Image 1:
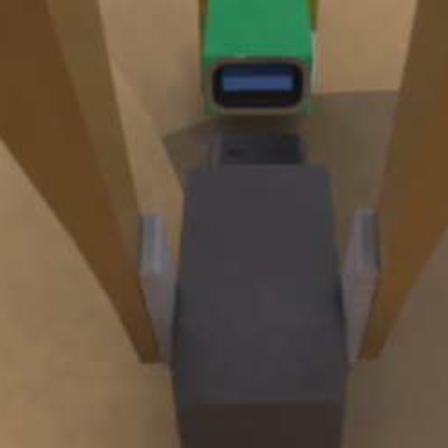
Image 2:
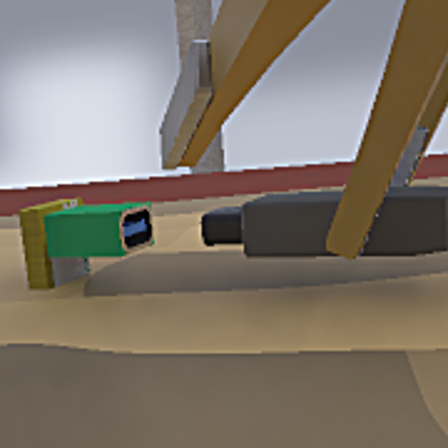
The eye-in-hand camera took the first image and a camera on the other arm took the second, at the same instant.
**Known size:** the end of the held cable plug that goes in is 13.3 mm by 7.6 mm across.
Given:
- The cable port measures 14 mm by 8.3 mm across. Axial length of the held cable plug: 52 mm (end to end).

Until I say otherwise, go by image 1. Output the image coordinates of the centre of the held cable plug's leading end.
(257, 155)

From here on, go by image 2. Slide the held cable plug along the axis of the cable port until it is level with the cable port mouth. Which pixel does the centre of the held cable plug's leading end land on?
(137, 228)

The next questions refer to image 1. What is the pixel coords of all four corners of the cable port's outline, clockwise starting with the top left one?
(211, 63), (303, 62), (302, 107), (213, 109)

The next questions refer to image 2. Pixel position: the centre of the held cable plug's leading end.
(213, 226)

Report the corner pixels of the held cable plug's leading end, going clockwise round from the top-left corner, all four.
(199, 214), (223, 206), (225, 237), (202, 247)

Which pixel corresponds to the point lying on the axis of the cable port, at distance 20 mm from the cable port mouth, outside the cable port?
(211, 226)

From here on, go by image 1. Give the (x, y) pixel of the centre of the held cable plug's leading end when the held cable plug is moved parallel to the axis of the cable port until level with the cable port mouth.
(257, 85)

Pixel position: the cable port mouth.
(257, 85)

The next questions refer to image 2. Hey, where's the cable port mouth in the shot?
(137, 228)

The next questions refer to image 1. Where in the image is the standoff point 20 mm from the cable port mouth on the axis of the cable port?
(257, 153)

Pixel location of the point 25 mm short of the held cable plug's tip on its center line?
(258, 268)

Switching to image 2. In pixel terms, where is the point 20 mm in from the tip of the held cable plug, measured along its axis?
(296, 223)
